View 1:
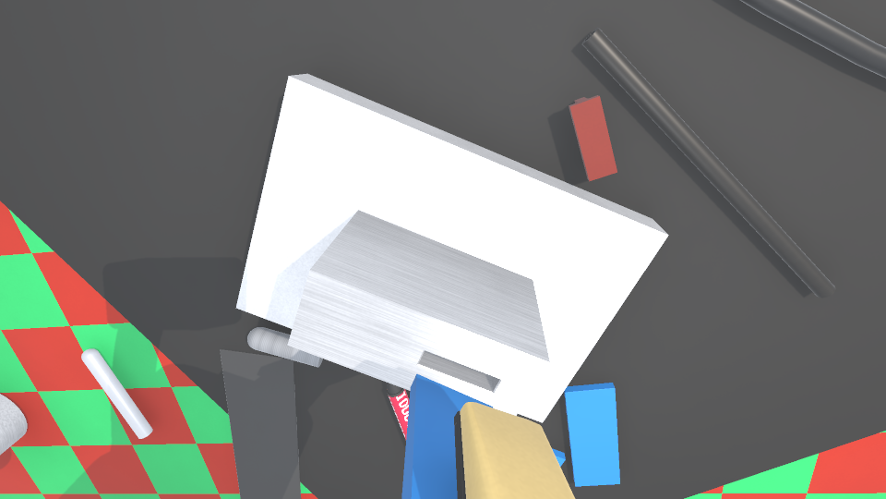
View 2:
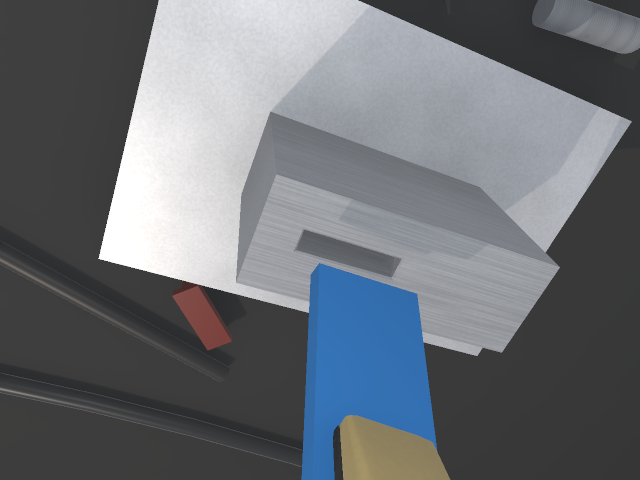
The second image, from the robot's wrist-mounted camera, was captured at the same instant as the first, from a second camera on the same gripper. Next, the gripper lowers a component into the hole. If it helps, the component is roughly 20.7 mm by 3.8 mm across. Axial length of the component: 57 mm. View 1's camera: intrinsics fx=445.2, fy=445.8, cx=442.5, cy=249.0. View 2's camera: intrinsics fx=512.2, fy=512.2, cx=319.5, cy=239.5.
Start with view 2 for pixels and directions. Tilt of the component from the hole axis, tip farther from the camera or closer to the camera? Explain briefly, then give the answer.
If it were straight, the component would be seen about 35° from end-on
It's seen about 53° from end-on
Its tail end leans 53 - 35 = 18° farther from the camera, so its tip points closer to the camera
=> Closer
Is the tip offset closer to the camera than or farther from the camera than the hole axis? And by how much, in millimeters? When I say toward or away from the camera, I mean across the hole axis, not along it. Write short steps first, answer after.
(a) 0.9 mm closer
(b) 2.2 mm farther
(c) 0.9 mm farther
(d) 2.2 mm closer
View 2: tip at [364, 283], hole at [349, 255]
View 1: tip at [451, 396], hole at [459, 372]
Let g be the gap along the axis, d the offset away from view 2's camera, and s the offset to the right in view 2
s ≈ 1.1 mm
In view 2 it looks 5.9 mm out along the axis: 0.52 g + 0.85 d - 0.01 s = 5.9
In view 1 it looks 5.9 mm out along the axis: 0.63 g - 0.72 d + 0.27 s = 5.9
Solving: g = 9.9 mm, d = 0.9 mm
=> c
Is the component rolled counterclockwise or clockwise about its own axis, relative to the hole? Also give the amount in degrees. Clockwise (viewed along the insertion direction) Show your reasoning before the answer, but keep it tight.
Across its tip, its midline runs from [314, 268] to [411, 298]
Matched to the hole, that would run from [313, 269] to [413, 296]
So it's rolled about 3° clockwise
=> 3° clockwise
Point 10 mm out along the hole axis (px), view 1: [456, 399]
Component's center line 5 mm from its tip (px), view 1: [453, 405]
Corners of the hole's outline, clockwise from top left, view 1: [424, 351], [500, 380], [492, 393], [418, 364]
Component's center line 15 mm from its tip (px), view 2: [368, 355]
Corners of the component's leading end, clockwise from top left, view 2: [319, 262], [417, 293], [406, 303], [310, 273]
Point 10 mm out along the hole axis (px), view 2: [358, 282]
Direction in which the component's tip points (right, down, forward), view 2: [0.02, -0.75, 0.67]
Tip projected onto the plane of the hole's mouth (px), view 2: [355, 257]
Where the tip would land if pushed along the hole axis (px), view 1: [454, 370]
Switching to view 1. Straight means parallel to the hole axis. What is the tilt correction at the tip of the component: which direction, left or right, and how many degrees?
Right, 6°
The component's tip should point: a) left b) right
b
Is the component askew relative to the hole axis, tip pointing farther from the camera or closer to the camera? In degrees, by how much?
20° farther
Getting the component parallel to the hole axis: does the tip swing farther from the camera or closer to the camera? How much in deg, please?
20° closer
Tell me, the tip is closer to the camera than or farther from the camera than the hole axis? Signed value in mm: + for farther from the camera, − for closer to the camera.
-0.4
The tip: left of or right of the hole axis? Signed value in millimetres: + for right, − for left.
-1.3
